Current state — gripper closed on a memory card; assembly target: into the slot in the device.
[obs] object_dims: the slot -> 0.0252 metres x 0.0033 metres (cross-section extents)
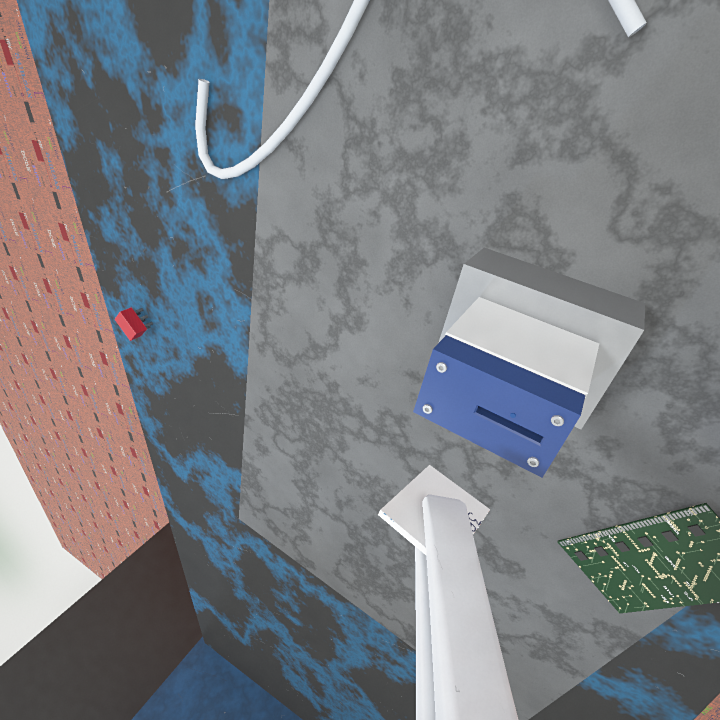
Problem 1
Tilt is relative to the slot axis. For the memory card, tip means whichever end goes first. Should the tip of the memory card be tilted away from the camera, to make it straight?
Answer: No
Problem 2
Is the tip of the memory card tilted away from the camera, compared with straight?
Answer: Yes
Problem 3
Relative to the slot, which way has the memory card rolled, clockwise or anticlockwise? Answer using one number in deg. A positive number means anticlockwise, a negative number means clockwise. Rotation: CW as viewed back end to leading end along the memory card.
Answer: -3.3
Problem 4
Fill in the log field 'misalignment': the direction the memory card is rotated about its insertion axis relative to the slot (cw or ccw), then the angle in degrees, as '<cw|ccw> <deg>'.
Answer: cw 3.3
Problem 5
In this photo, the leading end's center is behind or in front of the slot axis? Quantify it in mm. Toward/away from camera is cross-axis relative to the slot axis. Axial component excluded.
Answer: 10.5 mm behind
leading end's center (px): (457, 488)
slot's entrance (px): (508, 425)
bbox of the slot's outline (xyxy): [475, 406, 543, 444]
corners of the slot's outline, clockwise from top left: (477, 406), (543, 437), (539, 444), (475, 412)
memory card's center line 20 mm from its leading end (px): (431, 518)
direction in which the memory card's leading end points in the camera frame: [0.57, -0.21, 0.79]
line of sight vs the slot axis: 37.0 degrees
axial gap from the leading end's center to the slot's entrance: 30.4 mm
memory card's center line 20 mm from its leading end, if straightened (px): (435, 531)
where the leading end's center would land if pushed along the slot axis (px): (484, 437)
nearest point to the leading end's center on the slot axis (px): (484, 476)
